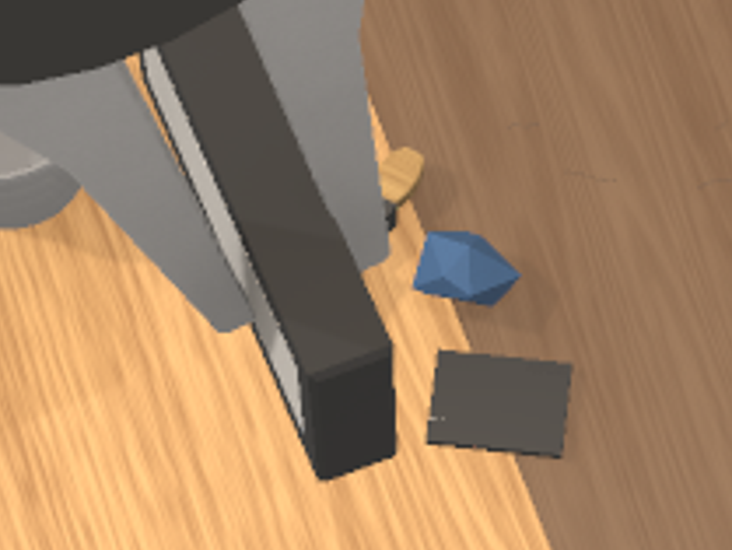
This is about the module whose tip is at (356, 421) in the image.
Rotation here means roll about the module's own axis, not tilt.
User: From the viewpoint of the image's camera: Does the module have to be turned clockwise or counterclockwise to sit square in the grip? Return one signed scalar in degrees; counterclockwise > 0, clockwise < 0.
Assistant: 10
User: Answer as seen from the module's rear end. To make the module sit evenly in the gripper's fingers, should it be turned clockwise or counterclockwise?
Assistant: Clockwise
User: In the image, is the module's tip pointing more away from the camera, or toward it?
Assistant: Toward
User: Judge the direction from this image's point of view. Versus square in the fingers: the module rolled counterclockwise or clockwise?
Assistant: Clockwise
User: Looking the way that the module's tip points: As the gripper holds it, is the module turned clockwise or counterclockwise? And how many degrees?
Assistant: Counterclockwise, 10°
